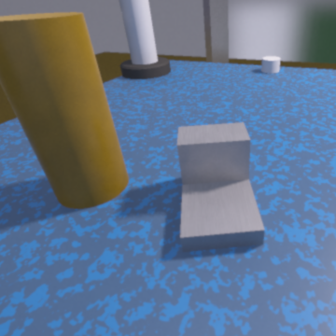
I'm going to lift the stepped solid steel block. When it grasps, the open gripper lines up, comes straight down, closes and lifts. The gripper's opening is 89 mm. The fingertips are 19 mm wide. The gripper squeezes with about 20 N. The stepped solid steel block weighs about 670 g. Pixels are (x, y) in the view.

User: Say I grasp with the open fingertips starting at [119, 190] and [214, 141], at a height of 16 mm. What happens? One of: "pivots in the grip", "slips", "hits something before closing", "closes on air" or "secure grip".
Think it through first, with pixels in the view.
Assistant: Way in: clear.
The fingers overlap it by 28 mm from their tips.
They meet a corner or a slope.
That's too steep for friction to hold.
Answer: slips
